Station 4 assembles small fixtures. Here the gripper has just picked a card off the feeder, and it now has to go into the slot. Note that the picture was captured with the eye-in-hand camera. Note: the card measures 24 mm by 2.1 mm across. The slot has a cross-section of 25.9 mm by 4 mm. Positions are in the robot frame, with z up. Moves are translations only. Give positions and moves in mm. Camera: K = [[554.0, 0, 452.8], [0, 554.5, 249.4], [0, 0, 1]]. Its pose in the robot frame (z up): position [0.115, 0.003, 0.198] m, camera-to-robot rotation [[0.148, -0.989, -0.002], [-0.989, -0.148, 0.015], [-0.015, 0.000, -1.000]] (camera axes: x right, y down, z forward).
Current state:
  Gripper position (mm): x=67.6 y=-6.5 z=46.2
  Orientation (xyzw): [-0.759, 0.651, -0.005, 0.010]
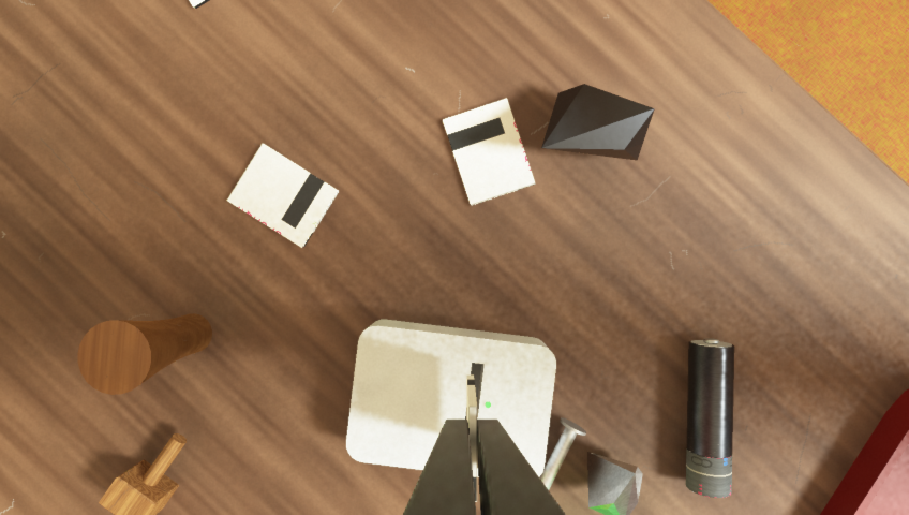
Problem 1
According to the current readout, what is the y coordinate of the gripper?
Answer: -6.5 mm
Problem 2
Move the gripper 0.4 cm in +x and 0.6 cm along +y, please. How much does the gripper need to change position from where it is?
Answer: x=4.0 y=6.0 z=0.0
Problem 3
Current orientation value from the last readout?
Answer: [-0.759, 0.651, -0.005, 0.010]
